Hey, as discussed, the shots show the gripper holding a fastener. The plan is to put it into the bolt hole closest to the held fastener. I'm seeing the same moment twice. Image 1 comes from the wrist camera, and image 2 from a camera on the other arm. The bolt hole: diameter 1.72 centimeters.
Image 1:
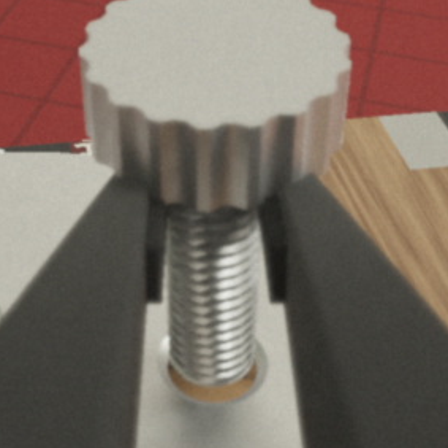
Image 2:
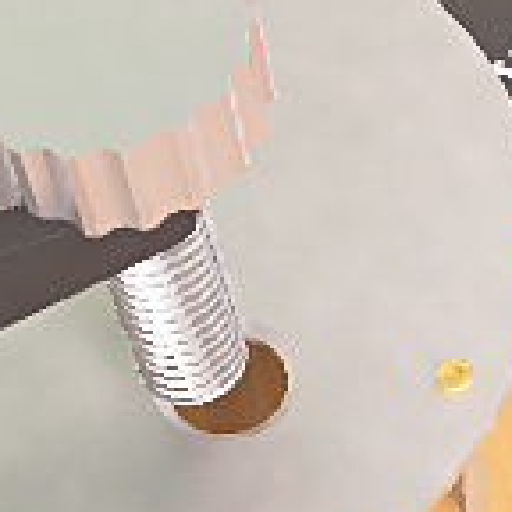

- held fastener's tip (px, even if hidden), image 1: (211, 354)
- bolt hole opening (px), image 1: (212, 361)
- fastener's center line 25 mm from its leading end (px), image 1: (212, 255)
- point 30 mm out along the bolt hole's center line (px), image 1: (223, 241)
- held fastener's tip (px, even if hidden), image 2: (193, 361)
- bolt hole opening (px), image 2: (227, 377)
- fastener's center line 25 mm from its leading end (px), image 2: (160, 251)
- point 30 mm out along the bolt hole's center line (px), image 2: (206, 251)
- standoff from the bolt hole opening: 7 mm
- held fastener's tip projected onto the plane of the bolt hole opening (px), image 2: (197, 388)
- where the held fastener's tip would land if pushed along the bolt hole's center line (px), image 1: (209, 379)
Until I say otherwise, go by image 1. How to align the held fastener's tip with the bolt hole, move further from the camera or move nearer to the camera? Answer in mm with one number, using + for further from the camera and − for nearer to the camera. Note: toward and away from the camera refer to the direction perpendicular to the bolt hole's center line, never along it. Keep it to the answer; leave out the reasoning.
4
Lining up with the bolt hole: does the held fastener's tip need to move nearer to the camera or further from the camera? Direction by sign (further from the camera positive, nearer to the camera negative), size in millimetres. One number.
4
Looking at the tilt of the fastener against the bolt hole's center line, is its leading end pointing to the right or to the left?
right
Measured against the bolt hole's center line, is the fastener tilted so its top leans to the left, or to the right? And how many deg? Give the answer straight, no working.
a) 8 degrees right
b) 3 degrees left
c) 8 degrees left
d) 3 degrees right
b
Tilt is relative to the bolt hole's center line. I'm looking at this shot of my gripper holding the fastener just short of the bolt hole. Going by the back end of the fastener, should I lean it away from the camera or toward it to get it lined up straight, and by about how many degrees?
Away from the camera, 3°
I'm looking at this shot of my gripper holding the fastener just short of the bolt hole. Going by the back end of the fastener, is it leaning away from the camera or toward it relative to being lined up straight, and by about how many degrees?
Toward the camera, 3°
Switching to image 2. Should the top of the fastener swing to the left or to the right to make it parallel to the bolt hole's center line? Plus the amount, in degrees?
4 degrees right
